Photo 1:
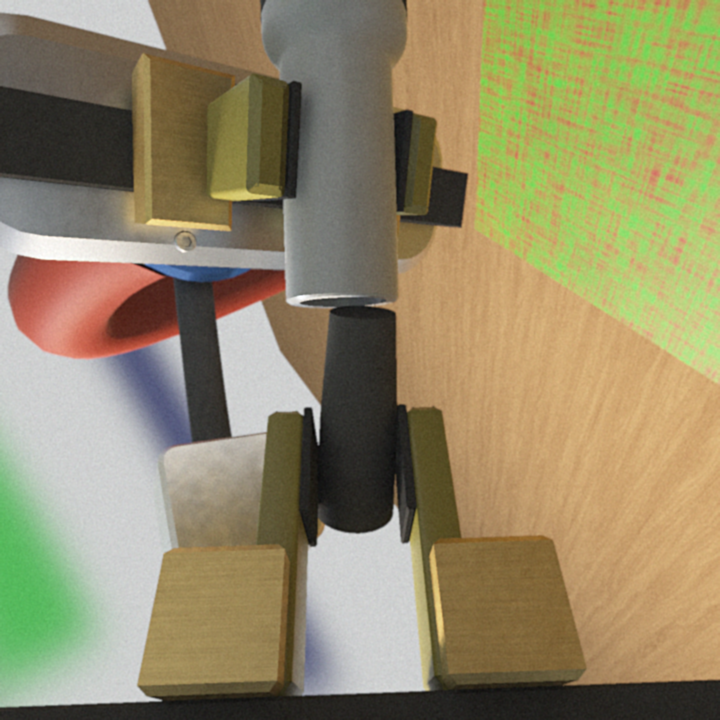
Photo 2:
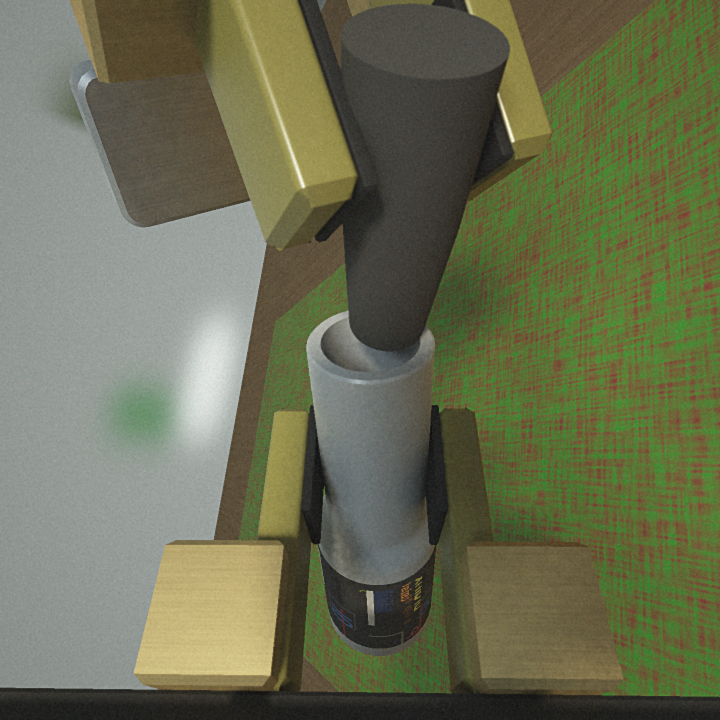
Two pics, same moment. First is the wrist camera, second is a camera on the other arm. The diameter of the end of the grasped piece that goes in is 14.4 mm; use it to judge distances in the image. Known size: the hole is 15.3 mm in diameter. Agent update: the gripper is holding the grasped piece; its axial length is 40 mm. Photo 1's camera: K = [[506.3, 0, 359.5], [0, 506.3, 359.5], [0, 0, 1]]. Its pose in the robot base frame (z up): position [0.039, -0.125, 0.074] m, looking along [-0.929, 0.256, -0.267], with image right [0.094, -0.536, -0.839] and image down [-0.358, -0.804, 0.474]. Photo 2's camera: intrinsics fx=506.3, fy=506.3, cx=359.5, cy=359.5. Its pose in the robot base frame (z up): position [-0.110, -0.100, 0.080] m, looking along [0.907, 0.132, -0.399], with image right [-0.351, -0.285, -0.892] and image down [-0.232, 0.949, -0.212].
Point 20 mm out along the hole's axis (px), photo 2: [366, 213]
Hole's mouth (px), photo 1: [343, 302]
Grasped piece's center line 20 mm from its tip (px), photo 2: [401, 215]
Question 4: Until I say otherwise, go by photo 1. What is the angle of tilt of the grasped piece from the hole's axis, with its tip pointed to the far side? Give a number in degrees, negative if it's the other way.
-17
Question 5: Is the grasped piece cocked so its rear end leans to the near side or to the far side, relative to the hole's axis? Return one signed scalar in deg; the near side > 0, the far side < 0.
-17
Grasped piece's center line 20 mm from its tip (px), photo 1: [358, 417]
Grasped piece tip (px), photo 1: [362, 311]
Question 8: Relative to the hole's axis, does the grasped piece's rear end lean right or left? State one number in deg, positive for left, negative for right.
4
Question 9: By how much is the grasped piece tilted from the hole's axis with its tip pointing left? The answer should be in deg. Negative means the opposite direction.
-4
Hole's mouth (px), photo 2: [370, 340]
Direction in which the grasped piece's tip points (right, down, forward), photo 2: [-0.05, 0.58, 0.81]
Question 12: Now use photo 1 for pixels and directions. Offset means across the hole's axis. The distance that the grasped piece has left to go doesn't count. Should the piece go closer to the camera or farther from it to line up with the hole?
Farther
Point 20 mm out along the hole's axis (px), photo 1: [346, 416]
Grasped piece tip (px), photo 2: [386, 321]
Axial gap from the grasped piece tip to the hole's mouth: 1.9 mm
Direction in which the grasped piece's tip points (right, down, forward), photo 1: [0.04, -0.96, -0.29]
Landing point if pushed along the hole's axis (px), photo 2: [386, 331]
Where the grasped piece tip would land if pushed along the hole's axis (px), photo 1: [362, 301]
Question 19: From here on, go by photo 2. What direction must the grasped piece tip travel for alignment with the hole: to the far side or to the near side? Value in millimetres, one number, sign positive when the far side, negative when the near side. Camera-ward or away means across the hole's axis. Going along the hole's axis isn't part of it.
-2.4
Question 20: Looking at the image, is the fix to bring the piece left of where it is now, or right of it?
The fix is to bring it left.
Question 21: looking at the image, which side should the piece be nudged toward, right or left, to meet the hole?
left
